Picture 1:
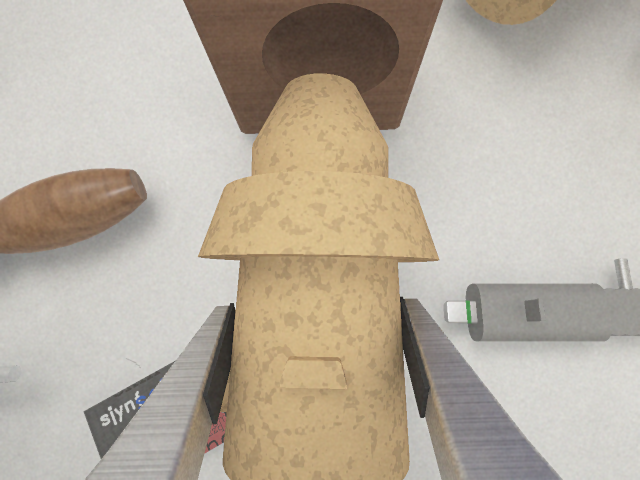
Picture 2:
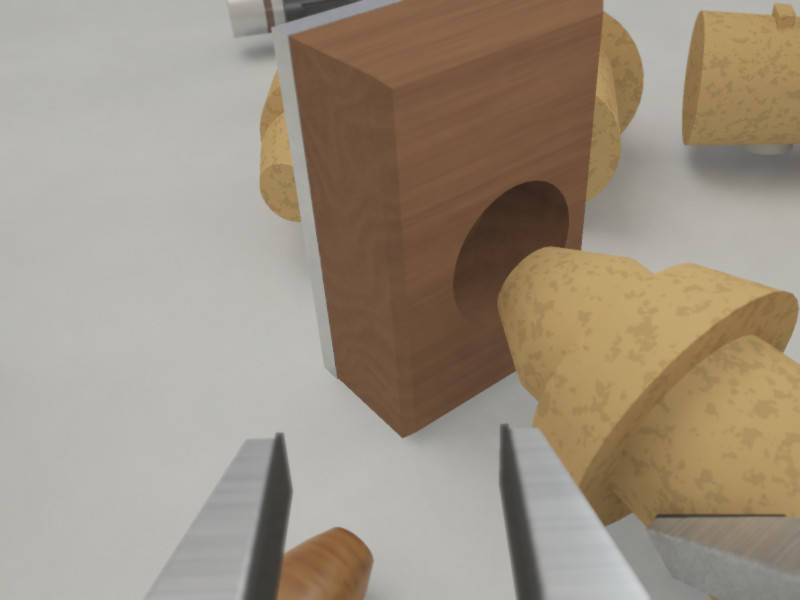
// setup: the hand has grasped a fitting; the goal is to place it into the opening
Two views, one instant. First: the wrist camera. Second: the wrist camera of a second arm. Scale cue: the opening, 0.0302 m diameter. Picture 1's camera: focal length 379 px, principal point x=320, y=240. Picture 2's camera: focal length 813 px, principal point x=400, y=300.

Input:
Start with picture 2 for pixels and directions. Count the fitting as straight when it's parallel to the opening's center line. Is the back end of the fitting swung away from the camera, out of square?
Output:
Yes
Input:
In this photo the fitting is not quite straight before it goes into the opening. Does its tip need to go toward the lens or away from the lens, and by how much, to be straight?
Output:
Away from the lens, 5°
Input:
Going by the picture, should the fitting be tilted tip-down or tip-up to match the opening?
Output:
tip-down
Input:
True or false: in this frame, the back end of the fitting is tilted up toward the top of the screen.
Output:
False
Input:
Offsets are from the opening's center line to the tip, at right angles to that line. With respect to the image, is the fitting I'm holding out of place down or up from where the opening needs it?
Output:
down
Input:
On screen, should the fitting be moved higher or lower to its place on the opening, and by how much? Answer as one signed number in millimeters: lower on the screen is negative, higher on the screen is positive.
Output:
+3 mm
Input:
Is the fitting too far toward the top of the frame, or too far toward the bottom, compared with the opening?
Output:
Too far toward the bottom
